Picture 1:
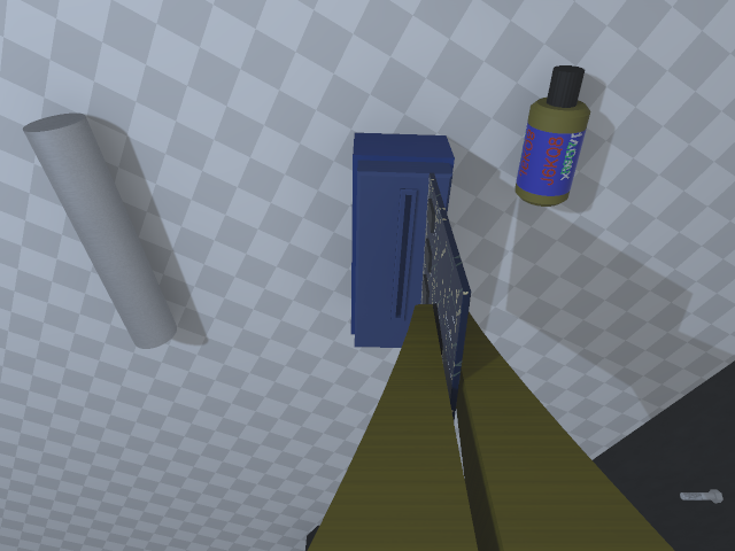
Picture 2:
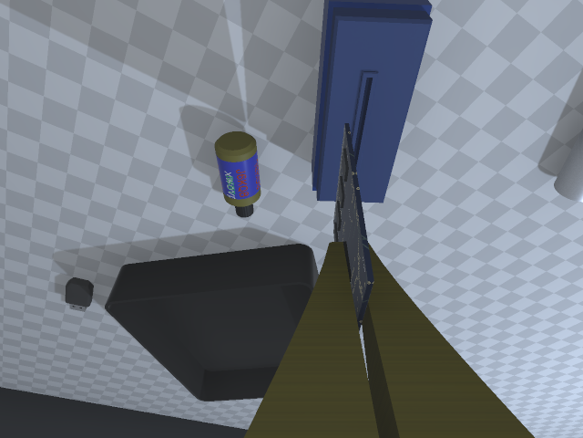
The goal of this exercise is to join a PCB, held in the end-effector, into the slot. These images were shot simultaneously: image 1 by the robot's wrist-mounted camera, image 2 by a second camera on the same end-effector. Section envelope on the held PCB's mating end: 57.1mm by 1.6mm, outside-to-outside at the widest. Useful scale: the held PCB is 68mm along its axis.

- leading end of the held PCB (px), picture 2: [340, 178]
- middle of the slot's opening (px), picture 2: [358, 142]
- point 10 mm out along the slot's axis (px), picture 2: [360, 156]
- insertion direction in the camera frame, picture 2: [0.01, -0.70, 0.72]
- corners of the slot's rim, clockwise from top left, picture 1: [405, 195], [412, 195], [400, 317], [395, 317]
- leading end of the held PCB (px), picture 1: [426, 249]
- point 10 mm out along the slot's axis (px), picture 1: [404, 277]
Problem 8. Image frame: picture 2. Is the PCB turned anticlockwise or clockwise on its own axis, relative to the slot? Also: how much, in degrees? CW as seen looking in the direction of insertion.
anticlockwise, 2°
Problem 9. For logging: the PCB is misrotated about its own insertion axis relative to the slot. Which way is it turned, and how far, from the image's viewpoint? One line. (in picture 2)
counterclockwise 2 degrees
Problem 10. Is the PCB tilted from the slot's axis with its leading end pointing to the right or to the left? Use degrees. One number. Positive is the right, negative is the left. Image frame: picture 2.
0
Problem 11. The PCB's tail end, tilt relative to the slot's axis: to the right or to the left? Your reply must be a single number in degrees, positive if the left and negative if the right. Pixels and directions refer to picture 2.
0
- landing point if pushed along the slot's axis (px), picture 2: [338, 165]
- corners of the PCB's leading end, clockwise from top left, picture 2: [344, 124], [348, 124], [336, 220], [333, 220]
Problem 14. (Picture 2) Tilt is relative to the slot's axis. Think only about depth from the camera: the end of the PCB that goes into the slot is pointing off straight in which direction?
Toward the camera
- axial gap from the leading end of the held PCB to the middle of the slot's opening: 0.0093 m
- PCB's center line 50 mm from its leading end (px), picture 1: [444, 341]
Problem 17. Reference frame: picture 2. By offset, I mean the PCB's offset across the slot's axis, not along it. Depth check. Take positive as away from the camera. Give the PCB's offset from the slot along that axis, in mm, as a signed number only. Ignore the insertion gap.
+10.1
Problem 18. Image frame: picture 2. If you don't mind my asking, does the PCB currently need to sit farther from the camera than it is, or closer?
closer
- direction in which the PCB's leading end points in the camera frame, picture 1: [0.00, -0.52, 0.85]
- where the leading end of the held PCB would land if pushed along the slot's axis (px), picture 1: [424, 235]
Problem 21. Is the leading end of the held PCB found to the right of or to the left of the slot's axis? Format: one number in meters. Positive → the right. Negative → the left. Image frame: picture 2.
-0.0099
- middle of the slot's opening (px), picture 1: [403, 261]
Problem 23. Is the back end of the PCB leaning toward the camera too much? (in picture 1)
Yes
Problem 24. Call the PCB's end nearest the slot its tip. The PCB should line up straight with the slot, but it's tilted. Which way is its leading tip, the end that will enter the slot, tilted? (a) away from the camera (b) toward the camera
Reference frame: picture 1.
a
